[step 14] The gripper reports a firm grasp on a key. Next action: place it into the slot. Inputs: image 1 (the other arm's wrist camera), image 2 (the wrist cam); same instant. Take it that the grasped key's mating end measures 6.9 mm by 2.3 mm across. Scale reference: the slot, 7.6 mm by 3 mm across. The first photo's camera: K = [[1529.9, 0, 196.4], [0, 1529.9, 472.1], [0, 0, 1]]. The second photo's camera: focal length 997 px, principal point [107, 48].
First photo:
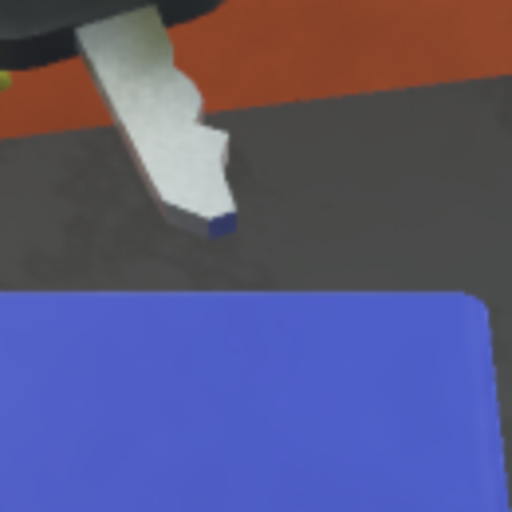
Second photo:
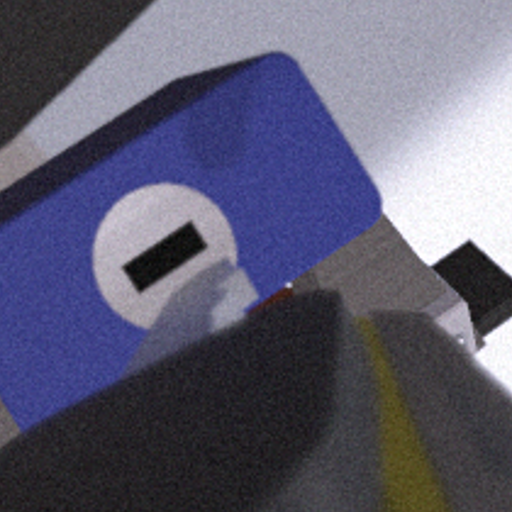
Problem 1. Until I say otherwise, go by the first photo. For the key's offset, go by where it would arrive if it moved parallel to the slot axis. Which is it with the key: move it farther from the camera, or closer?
Move it farther from the camera, 2 mm.

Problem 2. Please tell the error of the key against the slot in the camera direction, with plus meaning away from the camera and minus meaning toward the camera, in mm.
-2 mm

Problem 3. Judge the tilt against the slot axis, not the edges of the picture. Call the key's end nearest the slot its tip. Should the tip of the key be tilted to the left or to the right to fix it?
The tip should be tilted to the left.

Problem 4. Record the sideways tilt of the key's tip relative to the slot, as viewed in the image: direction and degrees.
Right, 21.7°

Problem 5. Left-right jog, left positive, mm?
3 mm

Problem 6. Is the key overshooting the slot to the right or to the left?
right

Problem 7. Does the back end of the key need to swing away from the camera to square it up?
No

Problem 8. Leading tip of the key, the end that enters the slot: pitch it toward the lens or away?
Away
